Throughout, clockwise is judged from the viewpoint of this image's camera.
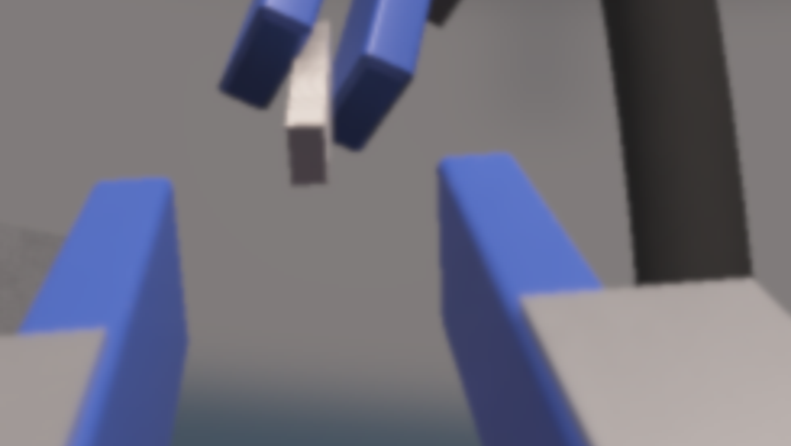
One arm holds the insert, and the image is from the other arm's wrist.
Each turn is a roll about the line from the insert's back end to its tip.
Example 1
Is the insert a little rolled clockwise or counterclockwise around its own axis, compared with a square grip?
Counterclockwise
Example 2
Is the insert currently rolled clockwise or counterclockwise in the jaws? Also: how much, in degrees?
Counterclockwise, 29°
